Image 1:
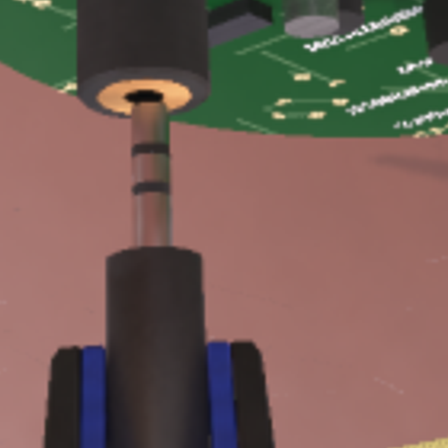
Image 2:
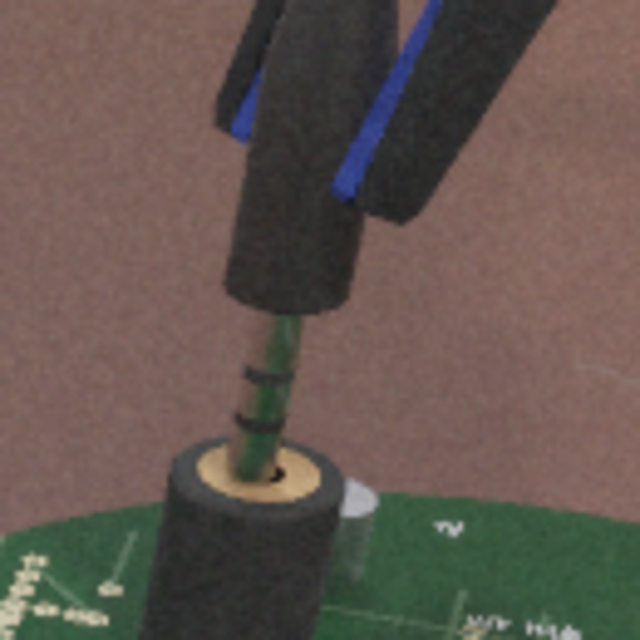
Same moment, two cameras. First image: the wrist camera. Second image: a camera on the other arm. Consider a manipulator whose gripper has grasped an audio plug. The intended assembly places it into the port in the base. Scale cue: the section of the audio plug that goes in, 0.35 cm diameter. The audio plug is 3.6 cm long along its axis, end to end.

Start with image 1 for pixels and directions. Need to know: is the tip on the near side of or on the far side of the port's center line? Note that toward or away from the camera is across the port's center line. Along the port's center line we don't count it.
Far side
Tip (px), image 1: x=149, y=103
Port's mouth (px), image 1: x=144, y=96
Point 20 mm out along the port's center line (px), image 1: x=150, y=327
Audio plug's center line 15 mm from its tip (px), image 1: x=154, y=272
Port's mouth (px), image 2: x=258, y=472
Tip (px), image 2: x=248, y=477
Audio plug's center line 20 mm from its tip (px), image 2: x=303, y=202
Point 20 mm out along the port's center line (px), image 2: x=314, y=197
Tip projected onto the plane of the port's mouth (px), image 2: x=247, y=479
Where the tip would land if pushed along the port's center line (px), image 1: x=149, y=101
